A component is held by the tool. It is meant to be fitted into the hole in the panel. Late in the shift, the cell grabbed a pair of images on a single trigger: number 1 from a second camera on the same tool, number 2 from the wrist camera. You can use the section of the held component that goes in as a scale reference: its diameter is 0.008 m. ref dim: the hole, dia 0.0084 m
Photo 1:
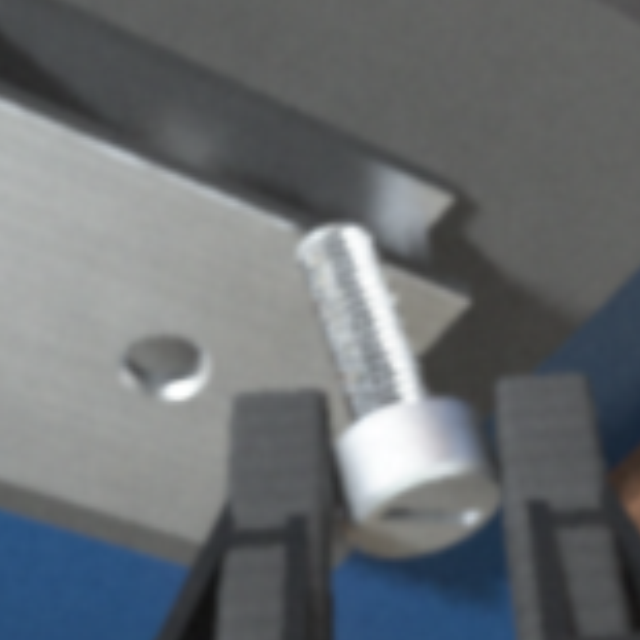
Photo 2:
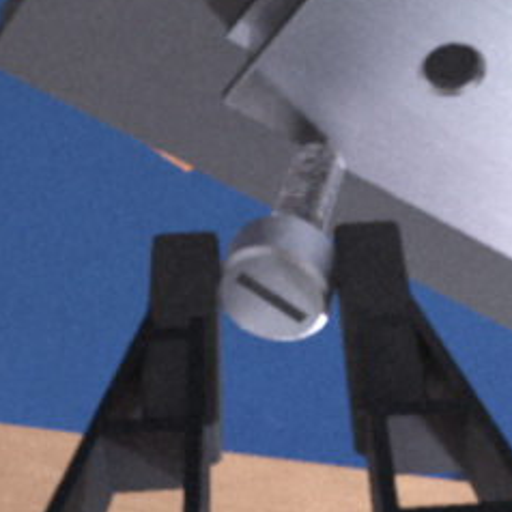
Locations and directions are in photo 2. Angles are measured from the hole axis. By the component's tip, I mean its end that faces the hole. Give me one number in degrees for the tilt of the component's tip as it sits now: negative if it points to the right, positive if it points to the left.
-11°
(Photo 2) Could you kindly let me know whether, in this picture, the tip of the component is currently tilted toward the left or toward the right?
The tip is tilted toward the right.
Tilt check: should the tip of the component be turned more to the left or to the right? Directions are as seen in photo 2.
left
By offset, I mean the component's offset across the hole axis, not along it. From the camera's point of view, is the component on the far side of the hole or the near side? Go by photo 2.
The far side
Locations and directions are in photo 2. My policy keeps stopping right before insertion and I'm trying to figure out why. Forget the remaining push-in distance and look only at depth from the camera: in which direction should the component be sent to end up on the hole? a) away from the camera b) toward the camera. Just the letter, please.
b
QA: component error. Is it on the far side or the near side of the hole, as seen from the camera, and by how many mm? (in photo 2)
Far side, 14.7 mm
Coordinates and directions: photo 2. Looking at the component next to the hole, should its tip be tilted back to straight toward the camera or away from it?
Its tip should be tilted back toward the camera.
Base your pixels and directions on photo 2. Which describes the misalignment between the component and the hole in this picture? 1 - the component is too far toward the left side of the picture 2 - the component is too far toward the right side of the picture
1
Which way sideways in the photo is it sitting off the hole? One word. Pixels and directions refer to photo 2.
left
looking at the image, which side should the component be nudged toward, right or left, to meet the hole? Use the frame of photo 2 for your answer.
right
